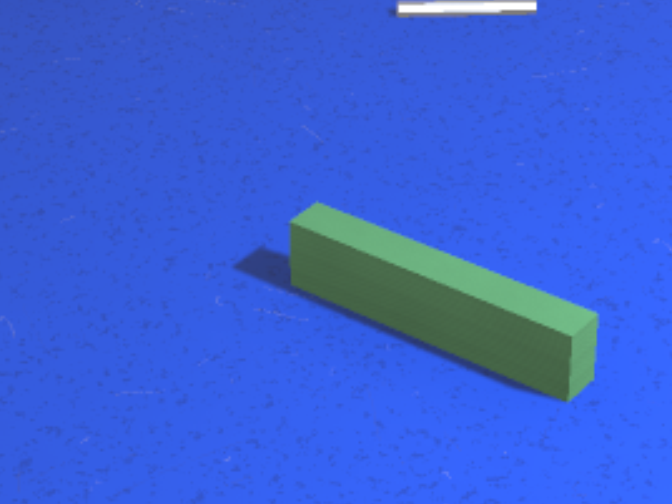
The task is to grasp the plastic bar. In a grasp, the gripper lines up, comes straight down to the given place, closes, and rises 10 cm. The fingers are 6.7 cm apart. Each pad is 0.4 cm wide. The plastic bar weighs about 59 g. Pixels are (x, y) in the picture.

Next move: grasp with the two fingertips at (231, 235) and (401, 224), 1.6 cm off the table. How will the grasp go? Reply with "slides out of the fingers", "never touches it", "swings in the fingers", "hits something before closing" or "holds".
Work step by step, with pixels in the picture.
Way in: clear.
The fingers overlap it by 1.3 cm from their tips.
They meet a corner or a slope.
That's too steep for friction to hold.
Answer: slides out of the fingers
